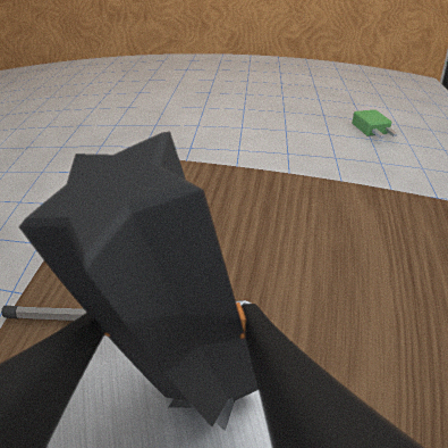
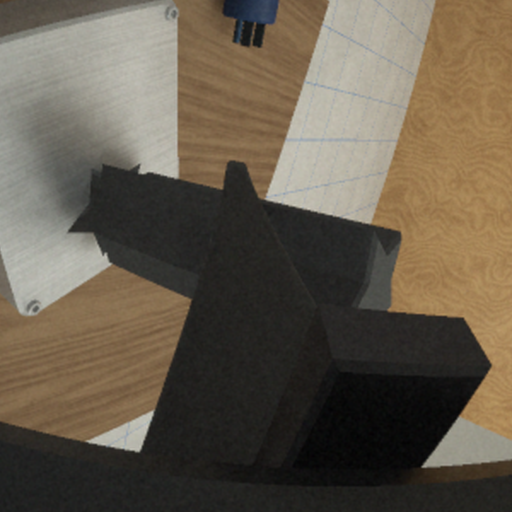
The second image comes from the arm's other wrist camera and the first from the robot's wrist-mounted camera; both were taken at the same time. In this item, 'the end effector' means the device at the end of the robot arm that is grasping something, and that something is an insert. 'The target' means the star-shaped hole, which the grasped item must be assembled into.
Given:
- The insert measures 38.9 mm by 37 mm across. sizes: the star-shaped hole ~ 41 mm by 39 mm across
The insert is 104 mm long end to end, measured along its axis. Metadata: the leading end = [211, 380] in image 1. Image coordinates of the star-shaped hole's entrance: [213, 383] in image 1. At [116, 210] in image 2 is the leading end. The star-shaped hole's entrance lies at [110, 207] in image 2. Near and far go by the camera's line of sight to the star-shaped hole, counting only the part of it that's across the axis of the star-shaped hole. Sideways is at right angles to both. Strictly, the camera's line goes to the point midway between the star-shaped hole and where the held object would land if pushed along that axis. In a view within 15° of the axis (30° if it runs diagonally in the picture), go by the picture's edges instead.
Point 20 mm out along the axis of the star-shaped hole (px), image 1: [212, 363]
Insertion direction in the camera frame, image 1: [0.04, 0.72, 0.70]
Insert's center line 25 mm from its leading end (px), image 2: [162, 225]
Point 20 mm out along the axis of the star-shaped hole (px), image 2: [146, 228]
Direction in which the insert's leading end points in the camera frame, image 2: [-0.78, -0.16, 0.61]
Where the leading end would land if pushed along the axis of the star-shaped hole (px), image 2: [110, 206]
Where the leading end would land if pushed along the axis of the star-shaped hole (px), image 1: [212, 384]

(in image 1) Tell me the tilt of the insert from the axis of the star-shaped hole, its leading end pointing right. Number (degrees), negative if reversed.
11

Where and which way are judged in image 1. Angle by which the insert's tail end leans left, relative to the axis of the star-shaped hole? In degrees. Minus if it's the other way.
11

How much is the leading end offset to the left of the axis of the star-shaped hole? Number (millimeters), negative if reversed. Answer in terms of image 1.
0.5

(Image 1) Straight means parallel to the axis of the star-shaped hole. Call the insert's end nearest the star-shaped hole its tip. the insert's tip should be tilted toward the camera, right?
yes

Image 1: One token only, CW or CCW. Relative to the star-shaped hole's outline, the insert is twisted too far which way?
CW

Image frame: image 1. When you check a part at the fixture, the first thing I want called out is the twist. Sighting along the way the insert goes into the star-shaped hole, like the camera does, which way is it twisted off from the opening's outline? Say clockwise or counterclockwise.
clockwise
